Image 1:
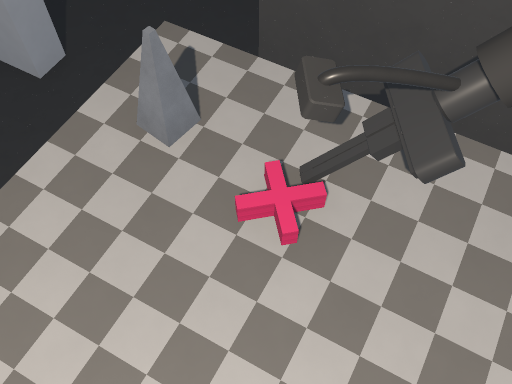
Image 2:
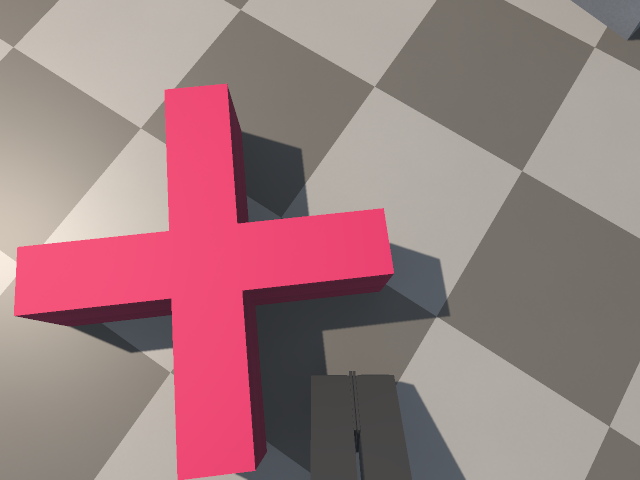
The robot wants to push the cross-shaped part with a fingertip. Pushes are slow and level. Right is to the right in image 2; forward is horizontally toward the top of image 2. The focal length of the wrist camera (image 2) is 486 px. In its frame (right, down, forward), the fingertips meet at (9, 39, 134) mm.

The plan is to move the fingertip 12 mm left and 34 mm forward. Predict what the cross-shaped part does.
It slides, and turns counterclockwise by about 10° (seen from above).
